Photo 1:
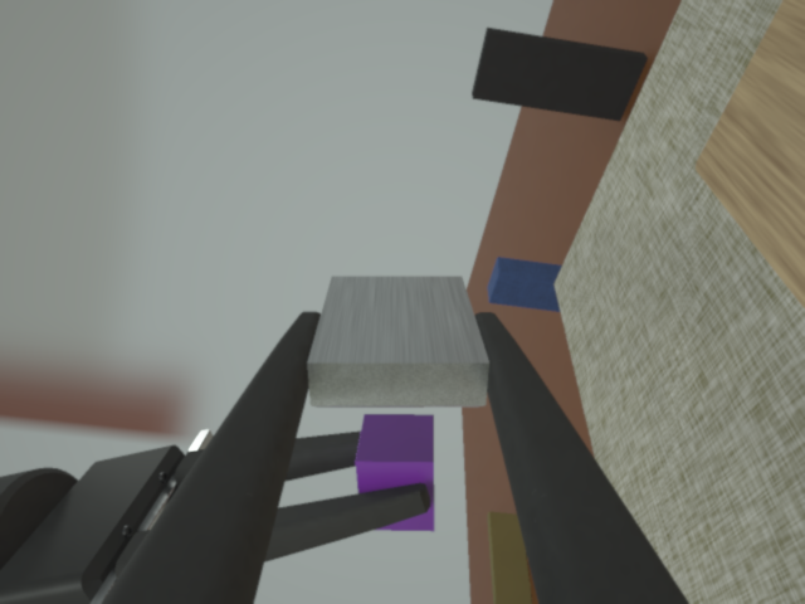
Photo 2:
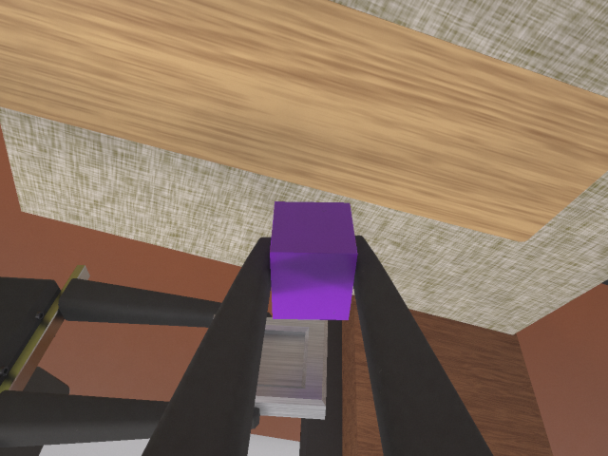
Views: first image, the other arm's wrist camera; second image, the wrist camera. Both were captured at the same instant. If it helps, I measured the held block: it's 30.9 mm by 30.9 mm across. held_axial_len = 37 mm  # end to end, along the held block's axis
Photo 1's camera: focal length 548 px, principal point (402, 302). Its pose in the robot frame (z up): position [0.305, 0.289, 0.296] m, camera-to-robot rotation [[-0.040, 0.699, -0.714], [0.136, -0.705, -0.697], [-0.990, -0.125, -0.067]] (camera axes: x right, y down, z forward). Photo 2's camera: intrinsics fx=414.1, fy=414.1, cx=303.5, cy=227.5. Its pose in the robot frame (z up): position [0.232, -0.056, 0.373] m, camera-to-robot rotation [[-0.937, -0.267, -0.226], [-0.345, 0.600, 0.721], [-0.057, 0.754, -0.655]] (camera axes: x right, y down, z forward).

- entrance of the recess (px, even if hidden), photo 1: (398, 348)
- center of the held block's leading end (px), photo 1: (396, 436)
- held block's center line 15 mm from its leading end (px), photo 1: (397, 464)
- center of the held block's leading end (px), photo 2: (310, 291)
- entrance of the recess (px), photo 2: (273, 354)
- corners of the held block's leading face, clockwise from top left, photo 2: (276, 266), (342, 266), (348, 320), (272, 319)
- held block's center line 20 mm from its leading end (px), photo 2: (311, 258)
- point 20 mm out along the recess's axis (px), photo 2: (271, 331)
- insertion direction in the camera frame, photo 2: [0.00, 0.75, 0.66]
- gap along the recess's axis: 52 mm
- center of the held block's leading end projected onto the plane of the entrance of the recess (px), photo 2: (309, 356)
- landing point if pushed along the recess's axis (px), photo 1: (397, 324)
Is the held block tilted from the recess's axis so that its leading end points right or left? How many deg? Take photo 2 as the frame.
1° left
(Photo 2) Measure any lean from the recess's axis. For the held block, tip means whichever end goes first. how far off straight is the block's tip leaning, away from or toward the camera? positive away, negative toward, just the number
-2°
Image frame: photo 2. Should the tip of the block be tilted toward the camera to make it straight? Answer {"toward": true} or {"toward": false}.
{"toward": false}
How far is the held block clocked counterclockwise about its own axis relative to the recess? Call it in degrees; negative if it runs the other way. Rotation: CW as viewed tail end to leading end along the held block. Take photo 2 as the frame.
4
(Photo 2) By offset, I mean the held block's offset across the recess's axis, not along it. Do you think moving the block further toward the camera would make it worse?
Yes
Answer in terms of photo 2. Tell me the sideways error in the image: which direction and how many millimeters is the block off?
Right, 19 mm
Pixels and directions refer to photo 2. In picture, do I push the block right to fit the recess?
No
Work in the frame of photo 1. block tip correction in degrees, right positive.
2
